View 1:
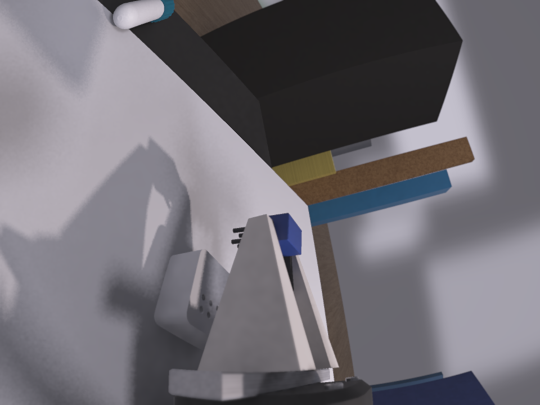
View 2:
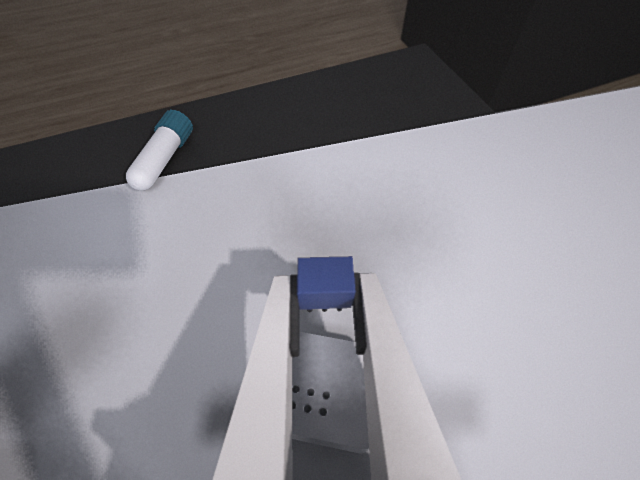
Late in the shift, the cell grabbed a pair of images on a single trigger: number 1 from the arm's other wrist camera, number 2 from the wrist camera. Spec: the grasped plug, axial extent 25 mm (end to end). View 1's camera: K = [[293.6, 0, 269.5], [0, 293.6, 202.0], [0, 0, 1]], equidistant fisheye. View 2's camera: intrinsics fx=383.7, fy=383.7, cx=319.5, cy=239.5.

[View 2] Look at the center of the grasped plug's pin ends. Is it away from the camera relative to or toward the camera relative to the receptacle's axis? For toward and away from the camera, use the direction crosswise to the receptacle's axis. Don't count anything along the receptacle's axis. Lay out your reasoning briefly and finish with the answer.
View 2: tip at x=324, y=301, receptacle at x=309, y=400
View 1: tip at x=238, y=241, receptacle at x=210, y=309
Let g be the gap along the axis, d the offset away from view 2's camera, and s the offset to the right in view 2
s ≈ 5.7 mm
In view 2 it looks 30.4 mm out along the axis: 0.18 g + 0.98 d - 0.11 s = 30.4
In view 1 it looks 14.9 mm out along the axis: 0.83 g + 0.15 d + 0.54 s = 14.9
Solving: g = 8.8 mm, d = 30.0 mm
=> away
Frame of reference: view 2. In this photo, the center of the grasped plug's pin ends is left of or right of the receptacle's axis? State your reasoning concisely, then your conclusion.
Tip at x=324, y=301, receptacle at x=309, y=400
Gap along the axis ≈ 9.0 mm
Pushed straight in, it lands at x=324, y=312
Its miss has a component of 16.6 px right
Scale that way ≈ 2.91 px/mm
Offset = 16.6 / 2.91 = 5.7 mm
=> right
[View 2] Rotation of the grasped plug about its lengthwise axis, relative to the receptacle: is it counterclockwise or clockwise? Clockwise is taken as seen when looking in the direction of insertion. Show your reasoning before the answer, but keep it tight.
Across its tip, its midline runs from x=307, y=302 to x=341, y=301
Matched to the receptacle, that would run from x=307, y=298 to x=340, y=305
So it's rolled about 13° counterclockwise
=> counterclockwise
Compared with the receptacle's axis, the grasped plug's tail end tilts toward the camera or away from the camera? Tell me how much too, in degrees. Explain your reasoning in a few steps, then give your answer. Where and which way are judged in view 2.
If it were straight, the grasped plug would be seen about 24° from end-on
It's seen about 18° from end-on
Its tail end leans 24 - 18 = 6° toward the camera, so its tip points away from the camera
=> toward, 6°
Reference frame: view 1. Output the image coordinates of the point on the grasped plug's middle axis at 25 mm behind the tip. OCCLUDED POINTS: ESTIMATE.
x=294, y=234
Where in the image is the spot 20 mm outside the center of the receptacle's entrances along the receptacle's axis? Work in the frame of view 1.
x=257, y=304
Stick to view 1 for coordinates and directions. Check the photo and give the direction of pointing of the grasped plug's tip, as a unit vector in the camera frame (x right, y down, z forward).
[-0.92, 0.15, 0.37]
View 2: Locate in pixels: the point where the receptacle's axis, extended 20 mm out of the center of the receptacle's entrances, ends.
x=307, y=386
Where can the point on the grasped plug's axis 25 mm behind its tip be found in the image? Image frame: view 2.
x=325, y=274
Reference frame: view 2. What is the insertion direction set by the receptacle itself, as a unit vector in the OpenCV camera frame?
[0.00, 0.55, 0.84]
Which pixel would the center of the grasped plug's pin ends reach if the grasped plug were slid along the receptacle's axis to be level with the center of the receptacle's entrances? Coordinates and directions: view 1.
x=221, y=244
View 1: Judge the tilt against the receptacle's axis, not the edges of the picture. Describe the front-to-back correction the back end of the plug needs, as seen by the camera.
Leaning away from the camera
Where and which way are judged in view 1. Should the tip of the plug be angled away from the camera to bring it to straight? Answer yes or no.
no
